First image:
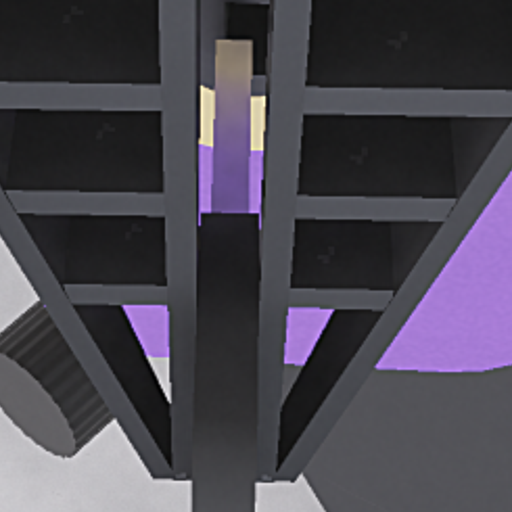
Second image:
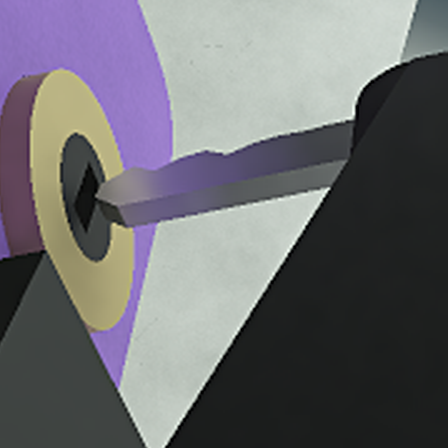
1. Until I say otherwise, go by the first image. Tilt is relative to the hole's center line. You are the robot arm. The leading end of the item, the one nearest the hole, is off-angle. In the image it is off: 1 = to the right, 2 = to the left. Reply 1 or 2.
2
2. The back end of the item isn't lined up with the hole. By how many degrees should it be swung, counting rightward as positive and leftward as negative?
-2°
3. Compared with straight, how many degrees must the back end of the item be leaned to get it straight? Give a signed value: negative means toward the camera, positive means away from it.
+5°
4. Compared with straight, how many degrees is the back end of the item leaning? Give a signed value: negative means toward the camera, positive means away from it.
-5°
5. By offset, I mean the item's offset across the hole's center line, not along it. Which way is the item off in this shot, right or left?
It's off to the left.
